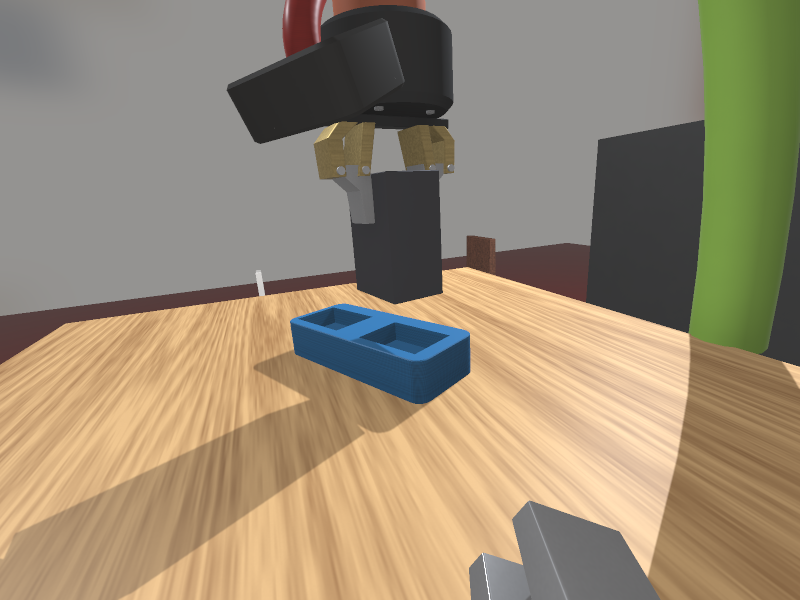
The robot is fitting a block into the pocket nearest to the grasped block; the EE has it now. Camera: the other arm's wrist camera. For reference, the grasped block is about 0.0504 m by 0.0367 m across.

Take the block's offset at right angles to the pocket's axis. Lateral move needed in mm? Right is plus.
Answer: 1.9 mm

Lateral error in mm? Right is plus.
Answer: -1.9 mm
